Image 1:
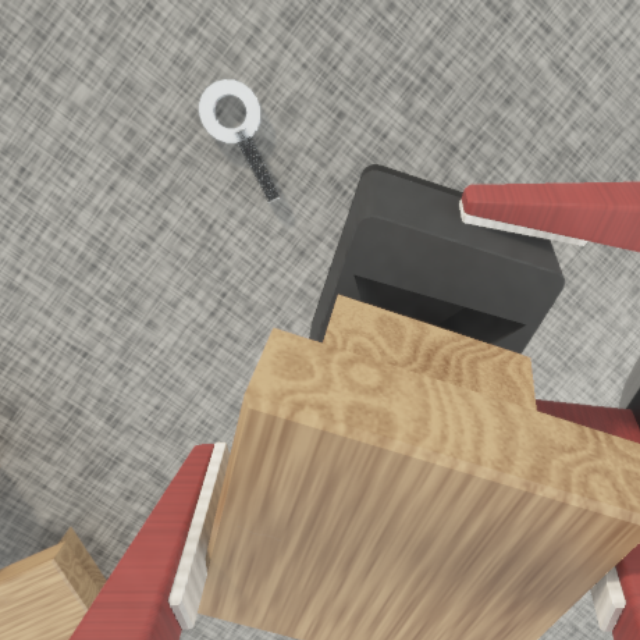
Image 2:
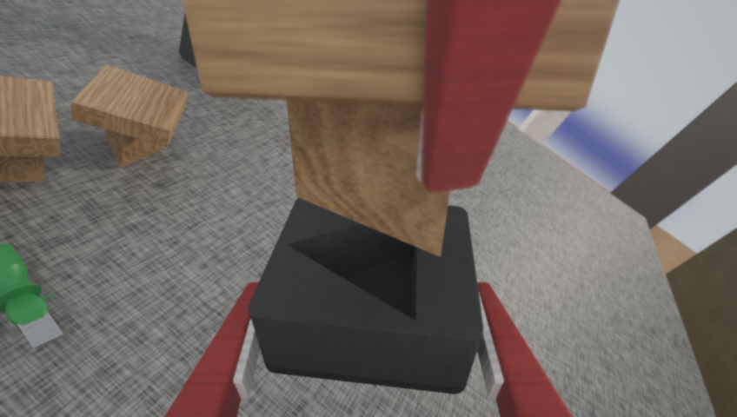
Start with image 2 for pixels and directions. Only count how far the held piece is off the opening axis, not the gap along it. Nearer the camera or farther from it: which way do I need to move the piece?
Nearer the camera.
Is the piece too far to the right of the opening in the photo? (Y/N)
Y
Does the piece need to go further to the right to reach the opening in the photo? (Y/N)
N
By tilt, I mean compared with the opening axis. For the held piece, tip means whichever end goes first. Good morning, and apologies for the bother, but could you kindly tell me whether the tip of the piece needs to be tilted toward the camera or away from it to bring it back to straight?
Away
